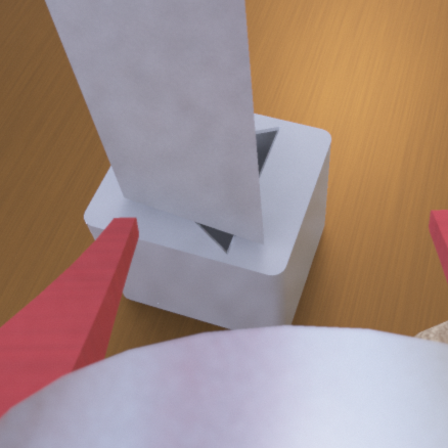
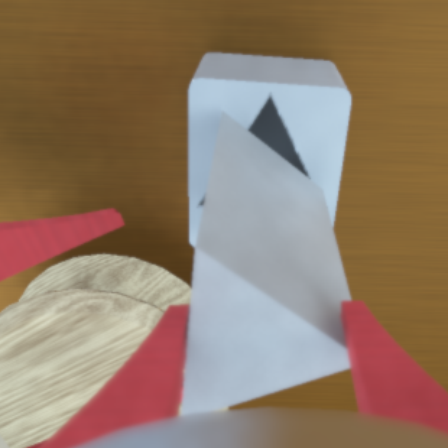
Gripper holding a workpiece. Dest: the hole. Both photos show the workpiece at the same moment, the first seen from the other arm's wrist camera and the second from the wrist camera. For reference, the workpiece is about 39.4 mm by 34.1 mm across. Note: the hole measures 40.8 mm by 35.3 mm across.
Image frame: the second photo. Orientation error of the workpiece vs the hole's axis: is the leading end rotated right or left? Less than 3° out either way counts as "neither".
neither
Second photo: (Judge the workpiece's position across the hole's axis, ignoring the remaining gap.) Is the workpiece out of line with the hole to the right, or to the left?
left
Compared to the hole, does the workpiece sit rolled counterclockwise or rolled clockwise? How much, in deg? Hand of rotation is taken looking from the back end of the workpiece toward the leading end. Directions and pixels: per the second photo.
26° counterclockwise
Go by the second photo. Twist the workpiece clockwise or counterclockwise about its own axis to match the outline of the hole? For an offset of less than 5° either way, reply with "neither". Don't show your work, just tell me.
Clockwise
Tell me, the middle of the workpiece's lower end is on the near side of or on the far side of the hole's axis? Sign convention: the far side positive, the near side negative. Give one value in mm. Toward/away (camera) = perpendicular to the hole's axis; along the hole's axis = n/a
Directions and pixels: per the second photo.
1.4
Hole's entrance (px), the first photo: [211, 175]
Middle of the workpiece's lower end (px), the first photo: [211, 186]
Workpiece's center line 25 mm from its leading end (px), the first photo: [199, 121]
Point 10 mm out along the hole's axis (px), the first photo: [207, 151]
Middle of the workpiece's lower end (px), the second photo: [251, 179]
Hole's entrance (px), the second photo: [264, 174]
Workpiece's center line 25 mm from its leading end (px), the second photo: [251, 210]
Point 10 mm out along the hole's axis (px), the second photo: [264, 186]
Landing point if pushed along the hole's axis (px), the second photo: [251, 178]
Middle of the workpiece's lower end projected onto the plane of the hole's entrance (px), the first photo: [212, 188]
